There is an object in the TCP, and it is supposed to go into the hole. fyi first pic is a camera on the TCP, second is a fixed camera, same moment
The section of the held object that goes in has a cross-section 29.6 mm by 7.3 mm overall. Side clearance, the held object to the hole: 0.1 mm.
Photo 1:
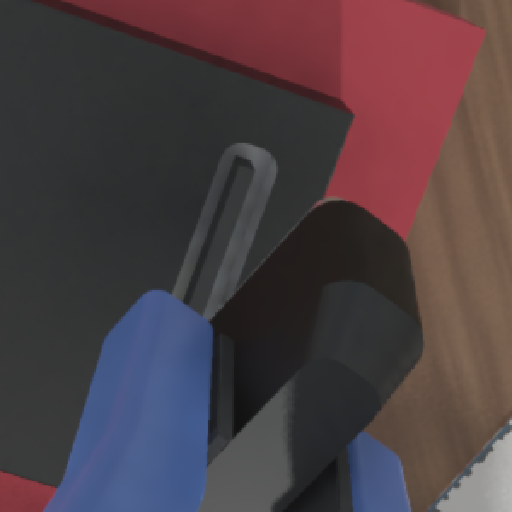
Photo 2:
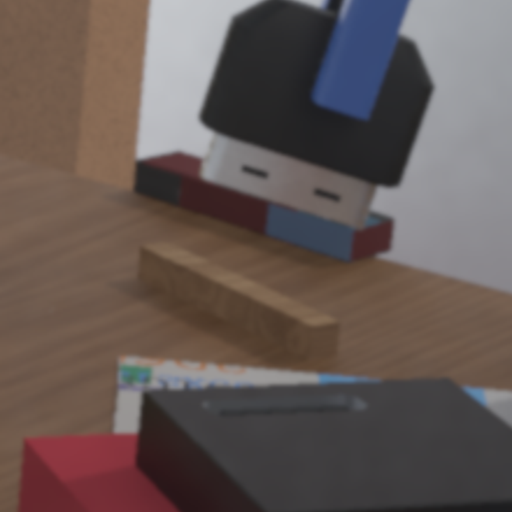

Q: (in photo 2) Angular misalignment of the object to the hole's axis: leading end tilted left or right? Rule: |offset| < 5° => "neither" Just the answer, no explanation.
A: Left

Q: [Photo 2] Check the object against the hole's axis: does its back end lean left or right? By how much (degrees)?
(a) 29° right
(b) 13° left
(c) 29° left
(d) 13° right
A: d

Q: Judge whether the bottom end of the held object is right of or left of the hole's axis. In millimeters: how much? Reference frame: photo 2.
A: 5 mm left

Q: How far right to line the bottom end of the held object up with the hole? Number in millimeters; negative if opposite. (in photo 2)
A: 5

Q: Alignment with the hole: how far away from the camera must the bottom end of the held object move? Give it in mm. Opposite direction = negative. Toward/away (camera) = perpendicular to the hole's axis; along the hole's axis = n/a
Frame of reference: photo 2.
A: 0

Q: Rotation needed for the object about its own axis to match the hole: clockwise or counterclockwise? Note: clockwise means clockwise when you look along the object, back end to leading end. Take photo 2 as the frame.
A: Counterclockwise

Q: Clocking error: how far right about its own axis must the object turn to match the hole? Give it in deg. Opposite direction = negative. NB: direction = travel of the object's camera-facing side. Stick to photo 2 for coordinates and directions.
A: 19

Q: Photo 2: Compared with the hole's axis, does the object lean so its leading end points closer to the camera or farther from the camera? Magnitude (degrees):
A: 6° closer

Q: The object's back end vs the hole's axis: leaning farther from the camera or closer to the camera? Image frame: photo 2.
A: Farther
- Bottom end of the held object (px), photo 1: (268, 300)
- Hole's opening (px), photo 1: (217, 253)
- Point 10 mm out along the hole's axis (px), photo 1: (222, 271)
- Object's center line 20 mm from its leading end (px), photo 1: (269, 392)
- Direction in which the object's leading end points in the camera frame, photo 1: [-0.02, -0.46, 0.89]
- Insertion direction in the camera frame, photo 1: [-0.11, -0.24, 0.96]
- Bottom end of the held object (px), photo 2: (281, 201)
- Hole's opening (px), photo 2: (285, 405)
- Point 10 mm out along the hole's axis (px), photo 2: (291, 351)
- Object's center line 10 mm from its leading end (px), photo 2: (300, 146)
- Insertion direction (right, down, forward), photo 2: [-0.10, 0.94, 0.32]
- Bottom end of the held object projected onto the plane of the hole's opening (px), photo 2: (259, 401)
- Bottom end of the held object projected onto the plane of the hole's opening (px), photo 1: (243, 229)

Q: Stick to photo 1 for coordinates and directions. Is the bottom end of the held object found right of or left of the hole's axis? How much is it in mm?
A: 3 mm right

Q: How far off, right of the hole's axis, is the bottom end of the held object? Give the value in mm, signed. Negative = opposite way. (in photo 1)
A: 3
